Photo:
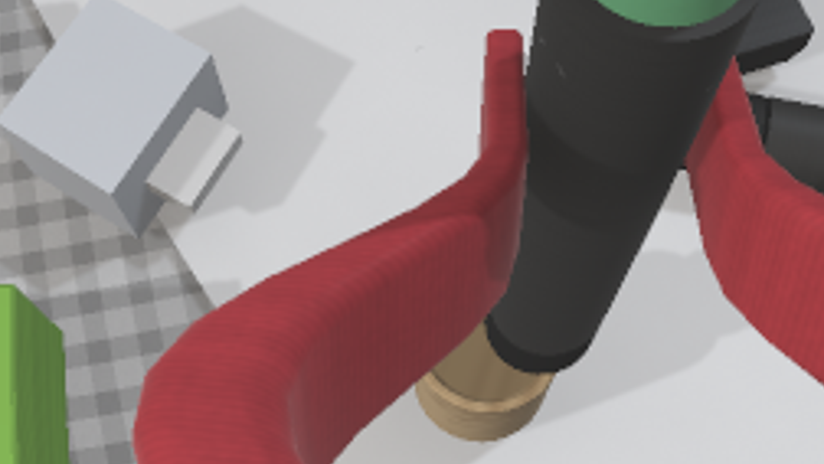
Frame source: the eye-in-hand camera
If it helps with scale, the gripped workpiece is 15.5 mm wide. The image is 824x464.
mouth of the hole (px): (488, 339)
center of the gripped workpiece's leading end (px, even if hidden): (539, 324)
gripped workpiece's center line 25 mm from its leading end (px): (557, 271)
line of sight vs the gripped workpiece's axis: 16°
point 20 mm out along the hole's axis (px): (496, 300)
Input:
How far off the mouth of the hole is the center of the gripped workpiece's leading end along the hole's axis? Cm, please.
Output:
Unclear from nearly end-on: about 0.00 to 0.70 cm. A side view would help.
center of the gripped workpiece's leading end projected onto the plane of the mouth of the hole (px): (539, 325)
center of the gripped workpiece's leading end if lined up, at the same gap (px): (488, 338)
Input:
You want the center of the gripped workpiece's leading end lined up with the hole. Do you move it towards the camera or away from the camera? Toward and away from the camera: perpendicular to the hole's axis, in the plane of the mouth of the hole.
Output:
towards
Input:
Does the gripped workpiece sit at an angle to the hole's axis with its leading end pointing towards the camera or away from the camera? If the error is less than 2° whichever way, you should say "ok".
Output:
ok
